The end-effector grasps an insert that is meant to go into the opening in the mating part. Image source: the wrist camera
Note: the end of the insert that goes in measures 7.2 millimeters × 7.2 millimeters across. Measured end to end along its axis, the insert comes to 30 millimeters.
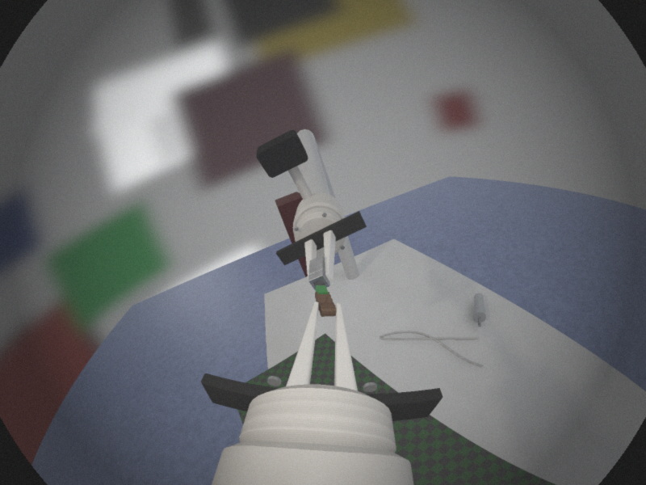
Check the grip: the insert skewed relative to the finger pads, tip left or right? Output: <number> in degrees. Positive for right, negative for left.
-15
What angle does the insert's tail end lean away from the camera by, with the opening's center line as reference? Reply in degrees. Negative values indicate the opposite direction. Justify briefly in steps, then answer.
Tip at (320, 289)
20 mm back along its center line: (325, 304)
If it were straight, that would be at (320, 307)
The difference has a component of 2.4 px closer to the camera
At about 1.06 px/mm, that's 2.4 / 1.06 = 2.3 mm
Its tail end leans asin(2.3 / 20) = 7° that way, so its tip points farther from the camera
Answer: -7
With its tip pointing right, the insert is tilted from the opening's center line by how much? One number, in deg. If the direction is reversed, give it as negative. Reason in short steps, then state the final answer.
Tip at (320, 289)
20 mm back along its center line: (325, 304)
If it were straight, that would be at (320, 307)
The difference has a component of 5.6 px right
At about 1.48 px/mm, that's 5.6 / 1.48 = 3.8 mm
Its tail end leans asin(3.8 / 20) = 11° that way, so its tip points left
Answer: -11
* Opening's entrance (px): (319, 283)
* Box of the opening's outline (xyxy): [312, 278, 325, 289]
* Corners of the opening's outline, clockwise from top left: (312, 282), (321, 278), (325, 285), (317, 289)
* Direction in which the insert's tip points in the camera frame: [-0.20, -0.35, 0.91]
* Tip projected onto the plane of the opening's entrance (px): (320, 282)
